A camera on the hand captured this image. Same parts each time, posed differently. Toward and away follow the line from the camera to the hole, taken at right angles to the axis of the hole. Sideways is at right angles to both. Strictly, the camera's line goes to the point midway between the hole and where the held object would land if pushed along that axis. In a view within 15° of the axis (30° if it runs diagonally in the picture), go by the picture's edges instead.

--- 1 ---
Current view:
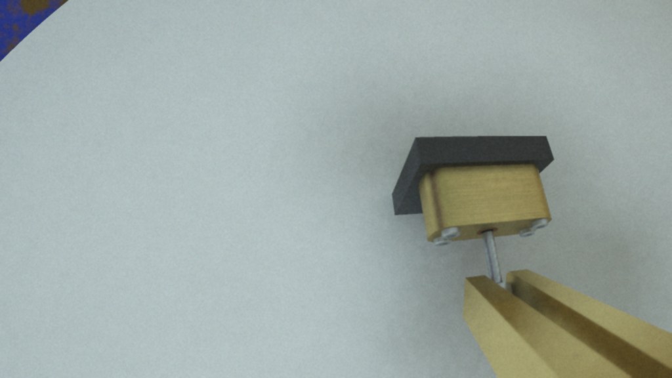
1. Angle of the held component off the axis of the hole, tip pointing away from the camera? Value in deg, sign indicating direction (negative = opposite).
0

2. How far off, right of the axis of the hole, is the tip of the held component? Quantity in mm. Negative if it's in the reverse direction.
0.0

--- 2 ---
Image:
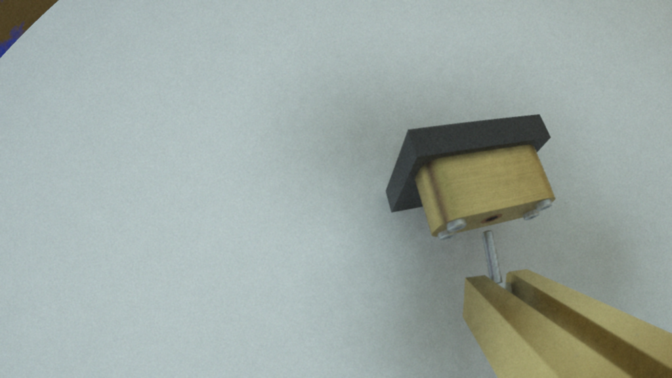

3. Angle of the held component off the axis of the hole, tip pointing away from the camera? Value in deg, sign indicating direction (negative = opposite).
+3

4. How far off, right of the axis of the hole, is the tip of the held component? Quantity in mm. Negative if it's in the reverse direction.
-2.7
